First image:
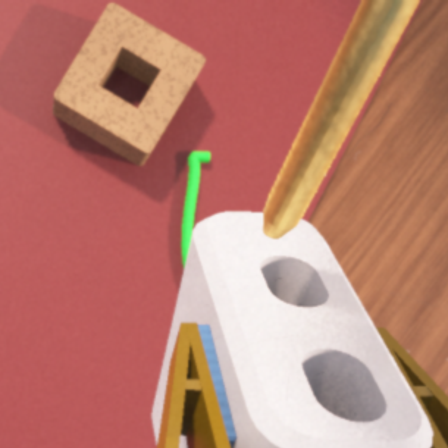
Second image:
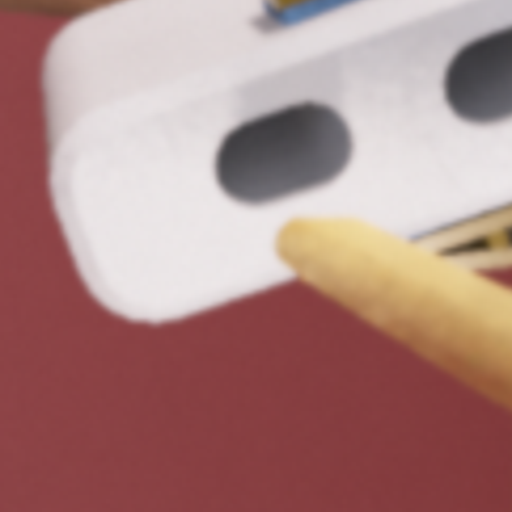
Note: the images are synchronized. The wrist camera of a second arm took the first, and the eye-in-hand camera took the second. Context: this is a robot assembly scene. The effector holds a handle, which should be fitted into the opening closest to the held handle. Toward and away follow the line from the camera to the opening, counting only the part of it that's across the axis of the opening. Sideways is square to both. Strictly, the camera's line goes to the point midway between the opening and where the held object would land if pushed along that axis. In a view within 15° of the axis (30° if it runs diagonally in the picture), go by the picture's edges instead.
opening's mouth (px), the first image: [293, 280]
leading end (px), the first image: [274, 226]
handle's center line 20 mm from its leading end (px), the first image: [329, 119]
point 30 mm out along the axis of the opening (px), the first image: [354, 111]
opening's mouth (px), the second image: [283, 156]
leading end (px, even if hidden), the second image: [312, 236]
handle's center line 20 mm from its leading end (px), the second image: [376, 272]
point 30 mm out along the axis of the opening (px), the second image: [326, 238]
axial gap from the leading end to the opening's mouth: 10.5 mm
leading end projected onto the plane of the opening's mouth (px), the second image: [298, 208]
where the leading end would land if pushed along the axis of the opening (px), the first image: [257, 278]

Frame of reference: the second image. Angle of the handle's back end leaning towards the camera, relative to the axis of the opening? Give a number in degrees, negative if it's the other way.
2

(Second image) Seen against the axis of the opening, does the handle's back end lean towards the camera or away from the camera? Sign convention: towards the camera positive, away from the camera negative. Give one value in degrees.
2

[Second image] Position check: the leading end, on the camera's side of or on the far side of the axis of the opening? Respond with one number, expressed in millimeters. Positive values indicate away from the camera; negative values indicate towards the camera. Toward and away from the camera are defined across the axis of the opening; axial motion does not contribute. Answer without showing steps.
6.1

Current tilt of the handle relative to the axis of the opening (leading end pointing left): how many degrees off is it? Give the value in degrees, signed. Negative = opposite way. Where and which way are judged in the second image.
11

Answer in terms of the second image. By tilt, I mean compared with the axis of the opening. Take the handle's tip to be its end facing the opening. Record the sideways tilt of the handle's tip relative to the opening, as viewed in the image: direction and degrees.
Left, 11°

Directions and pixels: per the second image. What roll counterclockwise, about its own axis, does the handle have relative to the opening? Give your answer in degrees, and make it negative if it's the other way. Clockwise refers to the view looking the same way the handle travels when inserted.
-23

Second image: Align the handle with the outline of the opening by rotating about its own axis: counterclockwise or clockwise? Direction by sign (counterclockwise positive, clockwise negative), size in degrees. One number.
23

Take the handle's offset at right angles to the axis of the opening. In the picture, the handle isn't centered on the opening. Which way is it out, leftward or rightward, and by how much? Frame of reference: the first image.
Leftward, 5.7 mm

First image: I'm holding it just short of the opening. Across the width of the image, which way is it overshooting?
To the left.
